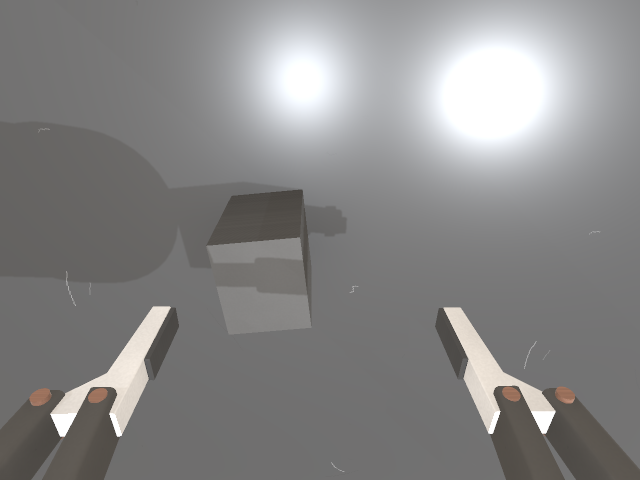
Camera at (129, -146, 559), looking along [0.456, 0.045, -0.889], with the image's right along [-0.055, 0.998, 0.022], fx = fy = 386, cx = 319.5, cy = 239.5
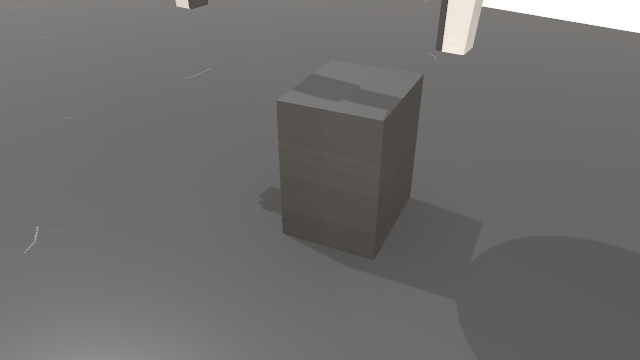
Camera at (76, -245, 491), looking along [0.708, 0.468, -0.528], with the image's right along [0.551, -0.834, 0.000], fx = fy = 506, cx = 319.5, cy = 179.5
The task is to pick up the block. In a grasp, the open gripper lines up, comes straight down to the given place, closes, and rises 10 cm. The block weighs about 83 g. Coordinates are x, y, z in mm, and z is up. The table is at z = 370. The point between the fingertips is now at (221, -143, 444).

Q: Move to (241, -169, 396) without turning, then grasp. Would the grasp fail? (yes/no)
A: no

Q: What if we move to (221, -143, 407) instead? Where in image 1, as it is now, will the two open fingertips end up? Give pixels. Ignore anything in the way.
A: (202, 265) and (413, 266)

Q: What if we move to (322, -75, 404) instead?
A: (333, 413) and (495, 412)

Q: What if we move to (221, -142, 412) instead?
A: (203, 270) and (418, 271)

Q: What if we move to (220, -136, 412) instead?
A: (215, 270) and (431, 271)
